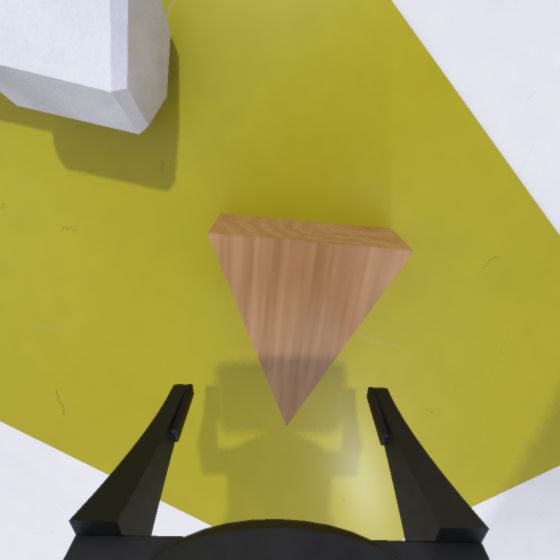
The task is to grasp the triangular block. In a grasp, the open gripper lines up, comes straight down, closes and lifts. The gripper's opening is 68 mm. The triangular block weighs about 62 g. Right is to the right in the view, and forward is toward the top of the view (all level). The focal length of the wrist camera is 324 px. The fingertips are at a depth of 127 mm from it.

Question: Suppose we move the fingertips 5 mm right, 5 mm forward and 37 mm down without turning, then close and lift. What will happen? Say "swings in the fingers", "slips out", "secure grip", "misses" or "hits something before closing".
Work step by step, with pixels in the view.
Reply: Open fingertips: (222, 324) and (361, 326)
Their height above the table: 8 mm
Way in: clear.
The fingers overlap it by 19 mm from their tips.
Width at the pads: 38 mm
Once gripped, the pads press on it about 20° from head-on.
Weight: about 62 g
Center of mass: (299, 300), 18 mm horizontally from the middle of where it's gripped
The pads can hold that.
Answer: secure grip

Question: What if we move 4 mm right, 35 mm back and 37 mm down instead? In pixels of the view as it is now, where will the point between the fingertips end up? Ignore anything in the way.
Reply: (287, 387)

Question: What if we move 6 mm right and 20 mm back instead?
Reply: (294, 425)

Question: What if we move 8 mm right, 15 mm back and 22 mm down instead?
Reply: (298, 378)

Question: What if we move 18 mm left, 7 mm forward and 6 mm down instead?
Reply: (235, 366)

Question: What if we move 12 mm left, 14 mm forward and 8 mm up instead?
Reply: (246, 378)
